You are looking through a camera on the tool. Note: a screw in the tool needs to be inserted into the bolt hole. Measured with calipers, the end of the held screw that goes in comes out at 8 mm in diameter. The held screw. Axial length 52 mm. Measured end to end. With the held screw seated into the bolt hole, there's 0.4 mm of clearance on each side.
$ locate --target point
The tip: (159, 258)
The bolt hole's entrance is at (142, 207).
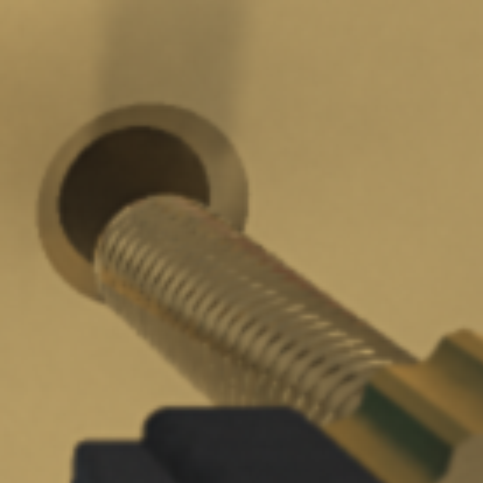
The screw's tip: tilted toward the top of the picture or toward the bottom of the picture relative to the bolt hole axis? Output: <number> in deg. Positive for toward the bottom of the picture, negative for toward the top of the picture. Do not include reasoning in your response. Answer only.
0

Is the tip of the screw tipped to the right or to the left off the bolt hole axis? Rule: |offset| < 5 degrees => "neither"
neither

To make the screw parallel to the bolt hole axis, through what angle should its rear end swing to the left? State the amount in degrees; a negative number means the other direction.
0

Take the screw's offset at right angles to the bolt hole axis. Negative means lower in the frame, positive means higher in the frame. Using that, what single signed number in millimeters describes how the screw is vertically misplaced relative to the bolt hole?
-2.8 mm

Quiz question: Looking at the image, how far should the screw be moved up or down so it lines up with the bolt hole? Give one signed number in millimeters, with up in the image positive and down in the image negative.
+2.8 mm
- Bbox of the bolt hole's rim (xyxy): [66, 132, 219, 281]
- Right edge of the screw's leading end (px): (226, 258)
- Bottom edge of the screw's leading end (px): (154, 323)
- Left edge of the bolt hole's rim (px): (66, 207)
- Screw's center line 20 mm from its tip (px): (287, 364)
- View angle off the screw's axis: 23 degrees
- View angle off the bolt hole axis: 22 degrees
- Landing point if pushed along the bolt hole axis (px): (153, 253)
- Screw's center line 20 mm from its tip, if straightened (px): (285, 364)
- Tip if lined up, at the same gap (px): (149, 212)
